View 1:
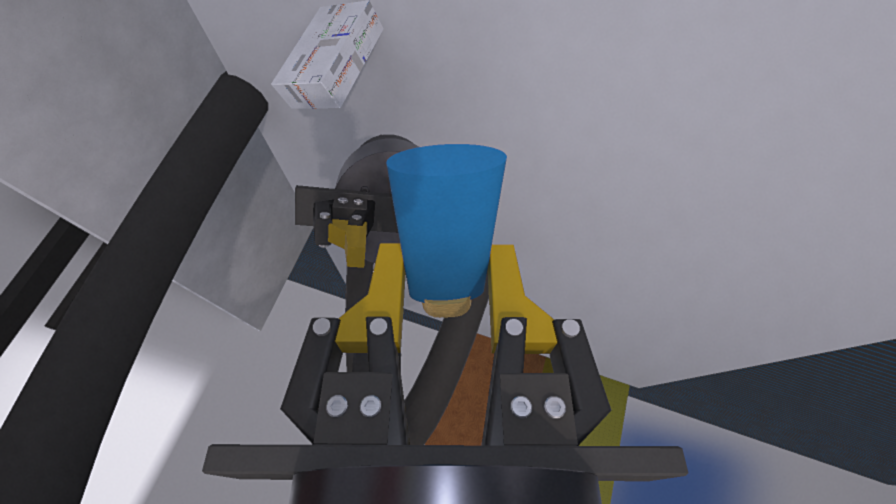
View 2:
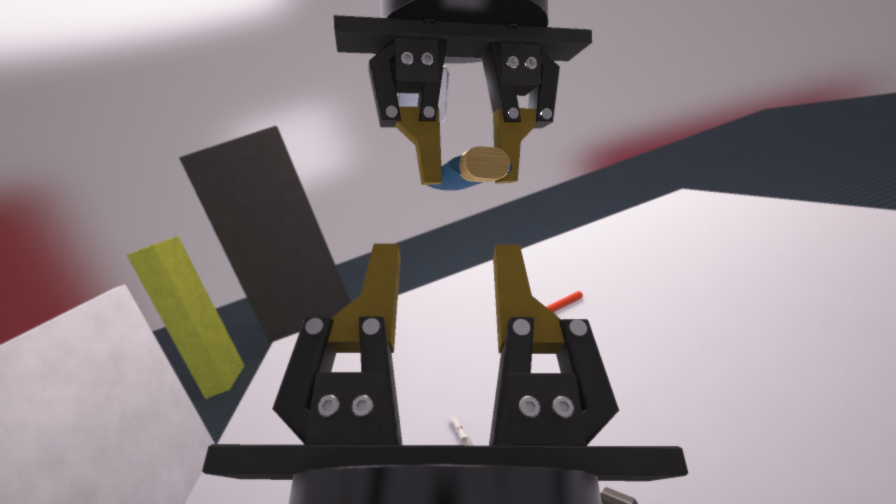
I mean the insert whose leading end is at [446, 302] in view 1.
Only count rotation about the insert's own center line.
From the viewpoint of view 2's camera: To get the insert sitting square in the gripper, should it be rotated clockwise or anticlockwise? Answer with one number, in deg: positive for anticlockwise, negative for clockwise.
5
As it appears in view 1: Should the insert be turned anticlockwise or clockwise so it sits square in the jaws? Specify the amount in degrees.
Clockwise, 5 deg
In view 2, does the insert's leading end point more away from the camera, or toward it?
Toward
